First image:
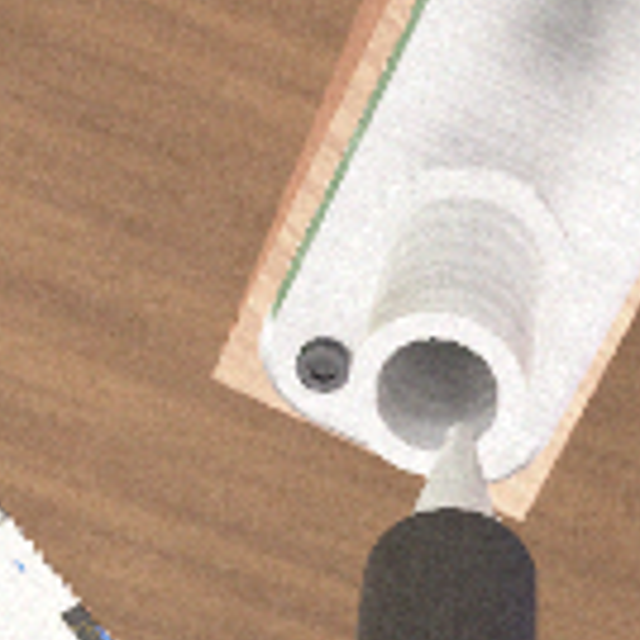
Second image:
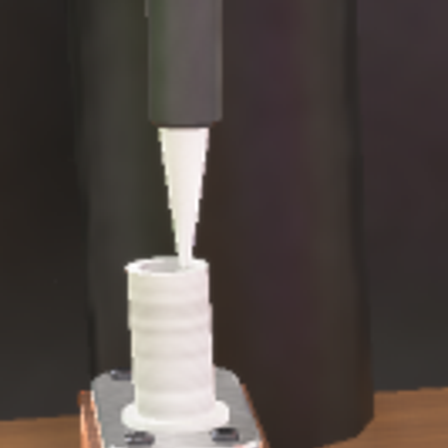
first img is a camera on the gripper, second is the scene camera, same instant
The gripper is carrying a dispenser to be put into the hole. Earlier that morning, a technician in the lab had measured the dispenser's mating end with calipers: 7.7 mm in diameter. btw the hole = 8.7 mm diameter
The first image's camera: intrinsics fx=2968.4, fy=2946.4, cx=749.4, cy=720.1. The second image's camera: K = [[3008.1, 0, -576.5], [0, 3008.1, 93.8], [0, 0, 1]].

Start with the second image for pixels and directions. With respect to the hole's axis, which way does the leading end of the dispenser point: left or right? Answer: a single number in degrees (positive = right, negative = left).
-2.8
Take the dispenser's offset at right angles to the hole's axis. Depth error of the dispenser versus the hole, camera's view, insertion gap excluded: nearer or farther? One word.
nearer
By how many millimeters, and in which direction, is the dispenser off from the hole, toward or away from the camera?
2 mm toward the camera
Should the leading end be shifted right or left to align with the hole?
left
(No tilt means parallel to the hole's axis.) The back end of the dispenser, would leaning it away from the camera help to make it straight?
No
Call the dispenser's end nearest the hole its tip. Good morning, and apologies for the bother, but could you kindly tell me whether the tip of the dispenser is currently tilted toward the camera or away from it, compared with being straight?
Toward
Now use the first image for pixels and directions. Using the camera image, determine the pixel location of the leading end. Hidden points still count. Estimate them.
(460,432)
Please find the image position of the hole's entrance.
(437,395)
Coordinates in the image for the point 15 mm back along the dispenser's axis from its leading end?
(454,527)
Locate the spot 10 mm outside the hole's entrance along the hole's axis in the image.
(423,456)
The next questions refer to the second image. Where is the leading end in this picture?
(184,266)
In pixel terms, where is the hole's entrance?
(167,266)
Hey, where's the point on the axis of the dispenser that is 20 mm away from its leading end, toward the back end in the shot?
(184,139)
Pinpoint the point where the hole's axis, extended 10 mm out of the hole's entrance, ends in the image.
(163,203)
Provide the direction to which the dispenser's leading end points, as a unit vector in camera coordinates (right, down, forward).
[0.04, 0.99, 0.14]
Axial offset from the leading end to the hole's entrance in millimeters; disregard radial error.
0 mm
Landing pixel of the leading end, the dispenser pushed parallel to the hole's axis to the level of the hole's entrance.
(184,267)
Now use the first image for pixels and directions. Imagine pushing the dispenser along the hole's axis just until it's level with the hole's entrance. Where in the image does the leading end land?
(460,431)
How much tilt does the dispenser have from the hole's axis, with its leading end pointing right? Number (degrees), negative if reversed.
-3.2
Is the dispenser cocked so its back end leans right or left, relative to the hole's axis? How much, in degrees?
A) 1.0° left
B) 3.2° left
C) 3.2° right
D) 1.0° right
C
